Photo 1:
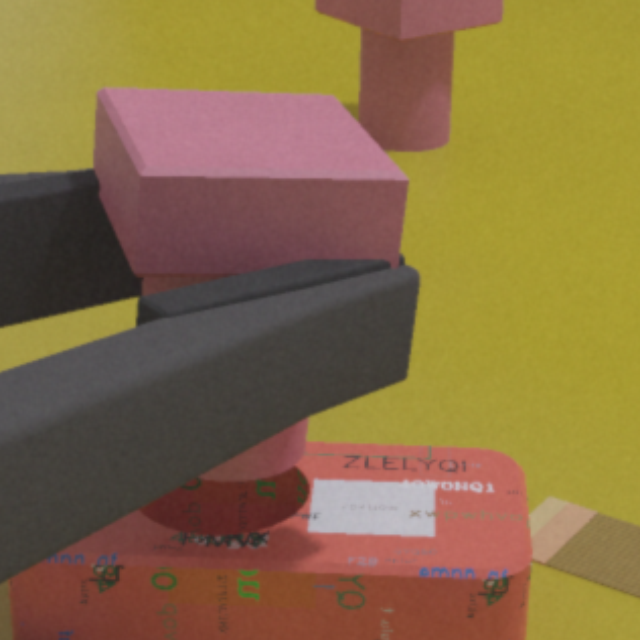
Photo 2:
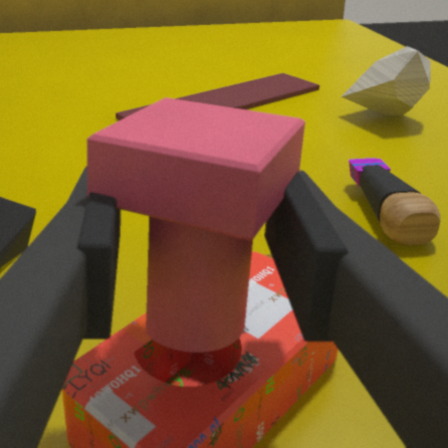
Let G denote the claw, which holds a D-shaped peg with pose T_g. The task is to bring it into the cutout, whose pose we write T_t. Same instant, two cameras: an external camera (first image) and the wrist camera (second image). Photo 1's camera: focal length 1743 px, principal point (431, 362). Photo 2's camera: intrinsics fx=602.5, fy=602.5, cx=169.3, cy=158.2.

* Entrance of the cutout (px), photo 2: (187, 345)
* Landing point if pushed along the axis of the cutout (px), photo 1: (220, 493)
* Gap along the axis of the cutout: 0.98 cm
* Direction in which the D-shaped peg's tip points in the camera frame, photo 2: [-0.04, 0.94, 0.35]
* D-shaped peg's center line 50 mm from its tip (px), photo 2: (203, 133)

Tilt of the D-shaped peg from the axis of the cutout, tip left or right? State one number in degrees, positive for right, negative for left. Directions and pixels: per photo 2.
-2
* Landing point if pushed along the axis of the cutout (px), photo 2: (191, 347)
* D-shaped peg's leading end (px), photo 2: (192, 317)
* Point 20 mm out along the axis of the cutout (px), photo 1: (219, 378)

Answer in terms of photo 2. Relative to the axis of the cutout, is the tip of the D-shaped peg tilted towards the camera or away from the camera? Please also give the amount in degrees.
Towards, 5°
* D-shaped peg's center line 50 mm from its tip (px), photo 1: (246, 139)
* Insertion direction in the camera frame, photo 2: [0.00, 0.91, 0.42]
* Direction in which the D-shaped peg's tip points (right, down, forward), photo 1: [-0.13, 0.90, 0.41]

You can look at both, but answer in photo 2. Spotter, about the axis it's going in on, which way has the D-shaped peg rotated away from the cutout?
Counterclockwise
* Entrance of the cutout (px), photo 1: (221, 489)

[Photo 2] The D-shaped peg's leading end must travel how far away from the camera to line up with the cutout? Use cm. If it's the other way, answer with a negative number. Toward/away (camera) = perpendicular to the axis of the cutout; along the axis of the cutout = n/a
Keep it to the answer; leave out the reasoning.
+0.09

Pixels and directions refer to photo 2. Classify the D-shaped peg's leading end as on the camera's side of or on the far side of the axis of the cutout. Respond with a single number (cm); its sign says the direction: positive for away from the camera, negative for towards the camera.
-0.09
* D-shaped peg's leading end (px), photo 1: (220, 439)
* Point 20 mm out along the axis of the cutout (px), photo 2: (188, 283)
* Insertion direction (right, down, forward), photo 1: [-0.04, 0.90, 0.43]

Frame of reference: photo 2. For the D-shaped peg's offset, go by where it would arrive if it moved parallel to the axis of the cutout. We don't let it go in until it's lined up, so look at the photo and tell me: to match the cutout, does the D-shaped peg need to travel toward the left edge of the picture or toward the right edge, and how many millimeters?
Toward the left edge, 1.1 mm

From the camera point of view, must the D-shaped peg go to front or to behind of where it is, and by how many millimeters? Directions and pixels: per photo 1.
To behind, 1.4 mm

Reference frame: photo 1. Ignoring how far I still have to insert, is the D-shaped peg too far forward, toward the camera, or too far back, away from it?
It's too far forward.
